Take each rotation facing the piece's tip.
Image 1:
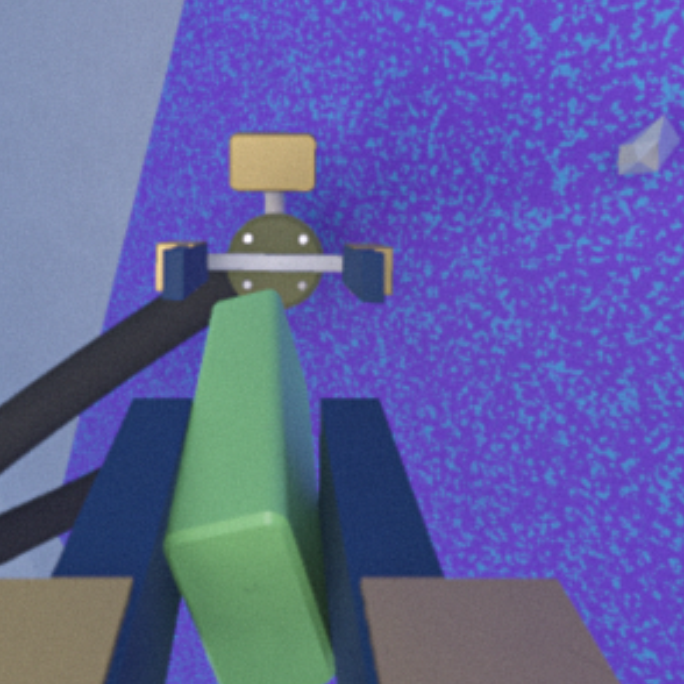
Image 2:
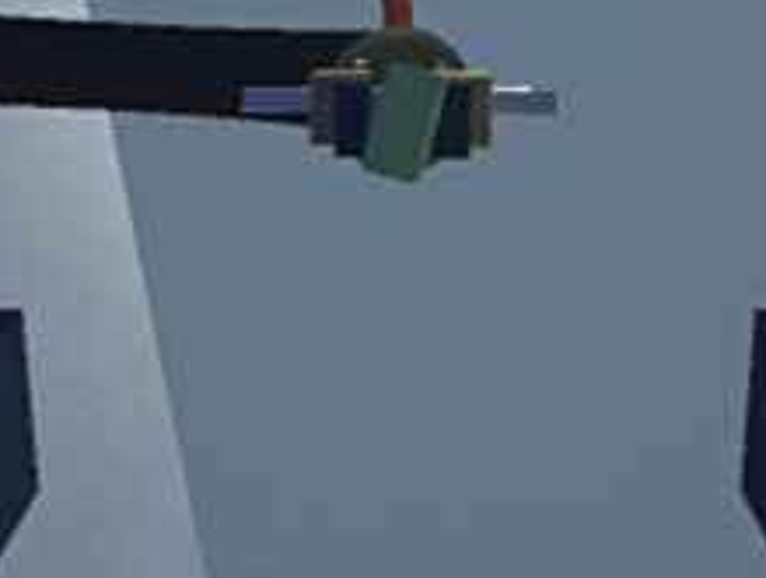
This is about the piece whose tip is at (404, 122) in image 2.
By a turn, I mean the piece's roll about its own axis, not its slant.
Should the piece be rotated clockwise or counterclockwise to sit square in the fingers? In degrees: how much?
Counterclockwise, 16°
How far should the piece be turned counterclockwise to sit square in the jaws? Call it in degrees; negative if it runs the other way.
+16
